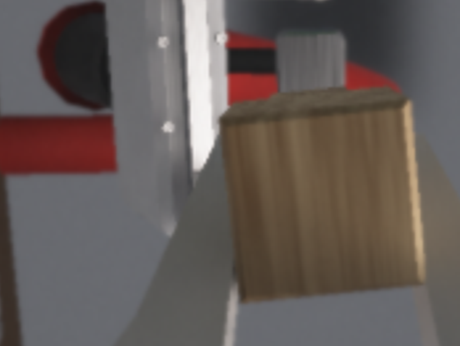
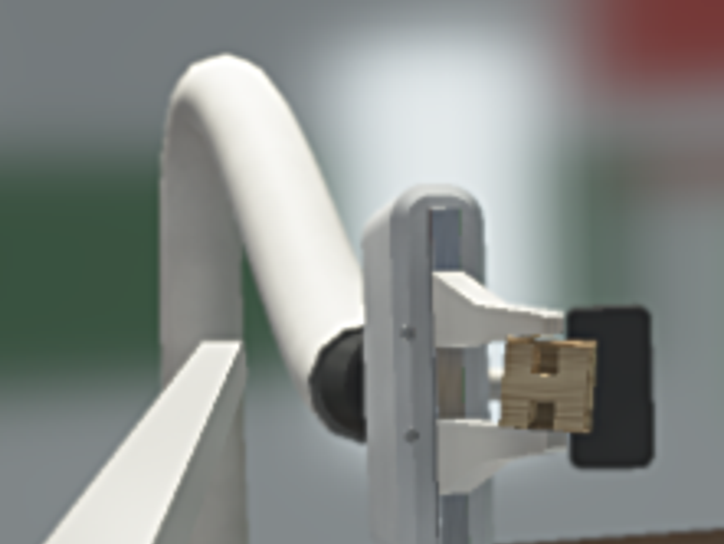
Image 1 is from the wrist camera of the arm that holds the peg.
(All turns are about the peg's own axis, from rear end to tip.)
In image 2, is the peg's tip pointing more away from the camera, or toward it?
toward
